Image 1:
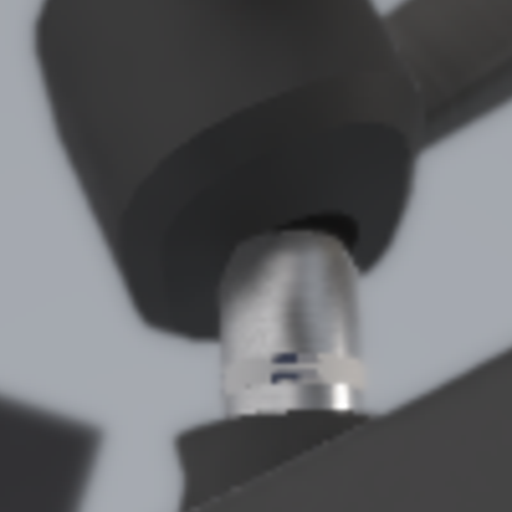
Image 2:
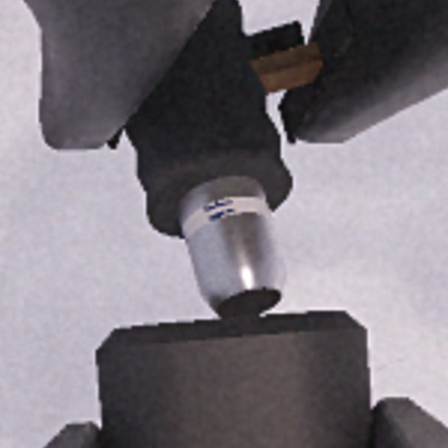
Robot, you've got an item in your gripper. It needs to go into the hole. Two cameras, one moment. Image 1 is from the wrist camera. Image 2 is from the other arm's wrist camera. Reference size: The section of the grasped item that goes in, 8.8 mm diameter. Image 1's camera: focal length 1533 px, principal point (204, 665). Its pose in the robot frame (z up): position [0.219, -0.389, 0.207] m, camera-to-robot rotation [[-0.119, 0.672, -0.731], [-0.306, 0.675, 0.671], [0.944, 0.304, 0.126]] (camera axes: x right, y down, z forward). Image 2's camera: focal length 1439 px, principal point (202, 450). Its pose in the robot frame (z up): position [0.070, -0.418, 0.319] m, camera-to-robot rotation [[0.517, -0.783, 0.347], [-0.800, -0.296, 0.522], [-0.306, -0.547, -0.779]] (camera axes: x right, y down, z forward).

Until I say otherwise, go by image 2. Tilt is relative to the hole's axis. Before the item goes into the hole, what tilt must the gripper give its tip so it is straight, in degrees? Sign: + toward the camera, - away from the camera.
-22°

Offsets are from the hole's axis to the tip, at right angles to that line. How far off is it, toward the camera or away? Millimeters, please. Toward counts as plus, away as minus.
-1 mm

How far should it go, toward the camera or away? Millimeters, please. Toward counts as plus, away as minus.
+1 mm

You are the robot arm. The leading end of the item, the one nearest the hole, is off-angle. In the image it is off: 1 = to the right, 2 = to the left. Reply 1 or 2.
1

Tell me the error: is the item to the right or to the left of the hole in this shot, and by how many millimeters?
To the right, 5 millimeters

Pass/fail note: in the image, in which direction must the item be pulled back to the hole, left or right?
Left
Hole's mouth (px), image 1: (288, 261)
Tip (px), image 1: (288, 249)
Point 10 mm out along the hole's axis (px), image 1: (351, 394)
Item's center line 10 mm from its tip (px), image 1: (293, 410)
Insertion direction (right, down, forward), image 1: [-0.39, -0.89, 0.23]
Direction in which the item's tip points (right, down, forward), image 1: [-0.03, -1.00, 0.05]
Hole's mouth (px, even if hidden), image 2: (202, 322)
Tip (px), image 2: (249, 303)
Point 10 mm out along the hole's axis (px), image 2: (193, 219)
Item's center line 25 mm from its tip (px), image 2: (189, 88)
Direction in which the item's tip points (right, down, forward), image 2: [0.24, 0.92, -0.32]
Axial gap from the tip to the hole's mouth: 1 mm
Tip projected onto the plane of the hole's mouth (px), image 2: (250, 319)
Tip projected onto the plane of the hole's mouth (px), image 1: (278, 229)
